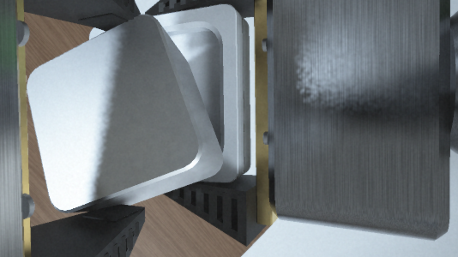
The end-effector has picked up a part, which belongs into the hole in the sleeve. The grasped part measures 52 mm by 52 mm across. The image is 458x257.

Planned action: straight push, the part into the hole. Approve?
Not yet. Tilt the part's back end 12° toward the bottom of the picture and 6° to the far side, pivoting on its leading end. Twist it 22° clockwise, as seen from its back end. Move the part 14.2 mm toward the top of the picture. Then slide it straight in.
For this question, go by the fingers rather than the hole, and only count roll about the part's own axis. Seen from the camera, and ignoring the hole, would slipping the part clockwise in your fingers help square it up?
Yes
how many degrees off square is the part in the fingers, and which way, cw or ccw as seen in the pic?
22° ccw
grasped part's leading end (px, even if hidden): [145, 131]
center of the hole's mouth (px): [155, 97]
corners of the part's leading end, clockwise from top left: [80, 100], [182, 52], [226, 169], [108, 210]
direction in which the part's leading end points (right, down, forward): [0.36, 0.18, 0.92]
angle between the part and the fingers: 14°
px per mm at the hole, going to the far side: 2.1
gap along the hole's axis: 9.0 mm
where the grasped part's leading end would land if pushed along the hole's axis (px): [155, 130]
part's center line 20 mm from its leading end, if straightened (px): [118, 133]
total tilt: 14°
